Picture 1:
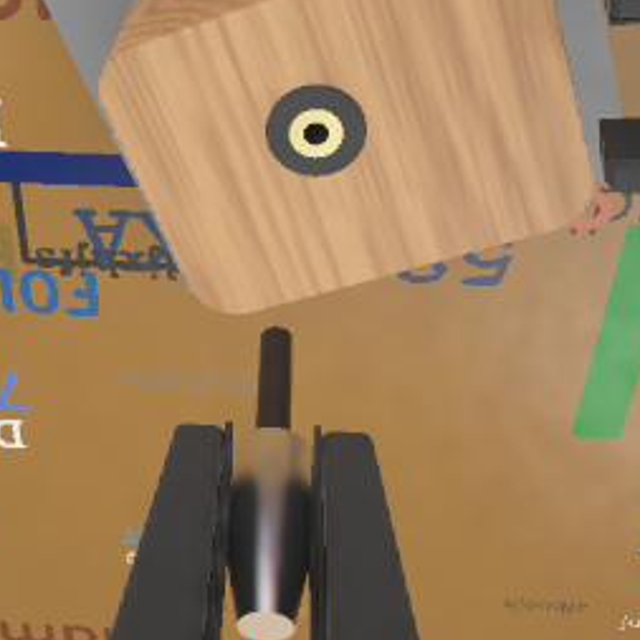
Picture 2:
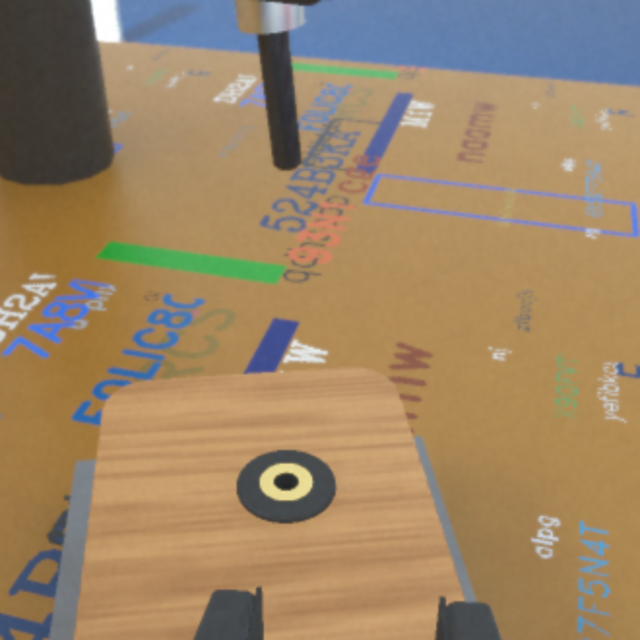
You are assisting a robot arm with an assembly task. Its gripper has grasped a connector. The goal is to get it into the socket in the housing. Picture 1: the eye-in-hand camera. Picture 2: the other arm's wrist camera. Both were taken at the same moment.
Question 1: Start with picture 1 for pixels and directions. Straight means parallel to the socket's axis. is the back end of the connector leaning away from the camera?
yes
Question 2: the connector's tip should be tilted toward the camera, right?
no
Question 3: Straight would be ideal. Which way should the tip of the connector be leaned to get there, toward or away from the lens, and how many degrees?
Away from the lens, 6.2°
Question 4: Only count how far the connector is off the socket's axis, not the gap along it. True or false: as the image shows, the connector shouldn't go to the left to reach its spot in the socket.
True
